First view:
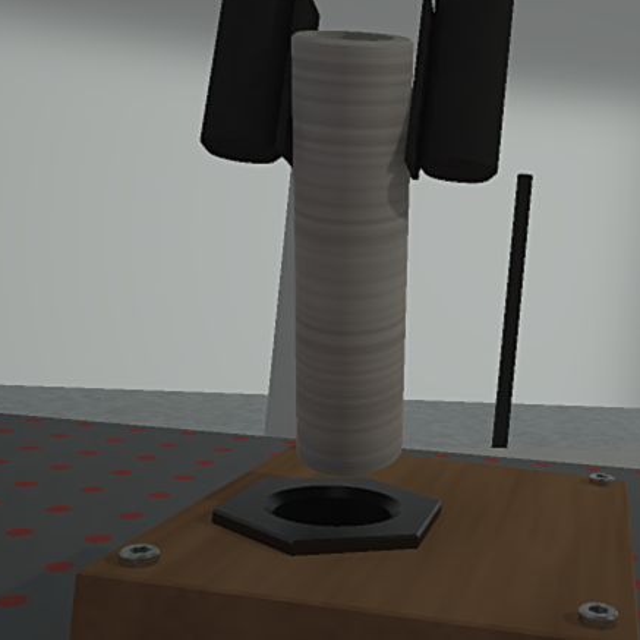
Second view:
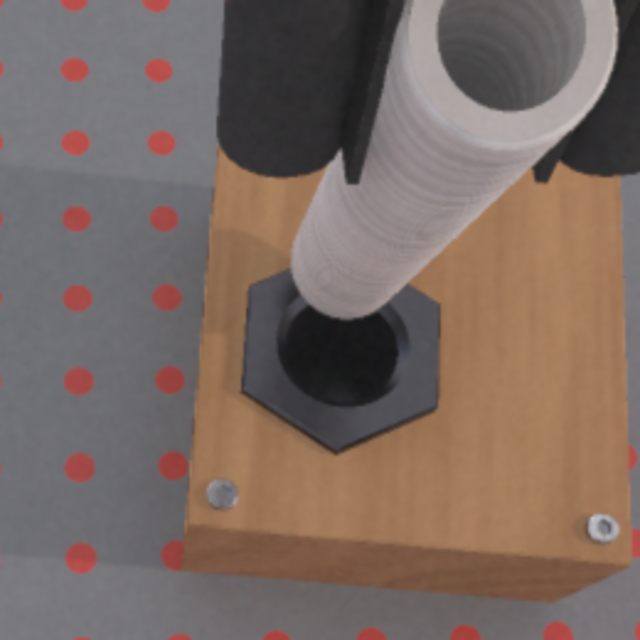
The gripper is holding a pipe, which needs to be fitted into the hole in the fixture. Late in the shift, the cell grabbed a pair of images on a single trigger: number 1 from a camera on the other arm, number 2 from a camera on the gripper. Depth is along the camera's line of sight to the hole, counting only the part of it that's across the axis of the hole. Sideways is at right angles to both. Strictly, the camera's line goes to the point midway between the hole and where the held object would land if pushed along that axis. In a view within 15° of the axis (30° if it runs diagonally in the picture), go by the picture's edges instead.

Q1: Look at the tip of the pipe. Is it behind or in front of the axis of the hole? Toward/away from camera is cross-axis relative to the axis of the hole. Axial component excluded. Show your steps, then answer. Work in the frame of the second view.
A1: The second view: tip at (347, 260), hole at (343, 344)
The first view: tip at (350, 447), hole at (333, 504)
Let g be the gap along the axis, d the offset away from the second view's camera, and s the offset to the right in the second view
s ≈ -4.4 mm
In the second view it looks 12.4 mm out along the axis: 0.5 g + 0.86 d + 0.02 s = 12.4
In the first view it looks 9.9 mm out along the axis: 0.96 g + 0.24 d - 0.16 s = 9.9
Solving: g = 7.0 mm, d = 10.5 mm
=> behind
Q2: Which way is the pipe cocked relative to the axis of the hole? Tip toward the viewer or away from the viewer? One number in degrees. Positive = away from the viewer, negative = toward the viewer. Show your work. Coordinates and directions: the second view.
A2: If it were straight, the pipe would be seen about 35° from end-on
It's seen about 18° from end-on
Its rear end leans 35 - 18 = 17° toward the viewer, so its tip points away from the viewer
=> 17
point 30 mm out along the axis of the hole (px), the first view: (351, 324)
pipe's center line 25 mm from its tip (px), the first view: (351, 318)
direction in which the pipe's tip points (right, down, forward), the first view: [-0.07, 0.95, 0.29]
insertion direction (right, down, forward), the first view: [-0.09, 1.00, -0.02]
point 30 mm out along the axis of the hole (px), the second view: (388, 237)
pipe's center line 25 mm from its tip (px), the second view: (382, 211)
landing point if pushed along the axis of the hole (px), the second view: (338, 284)
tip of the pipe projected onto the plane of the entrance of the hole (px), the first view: (346, 486)
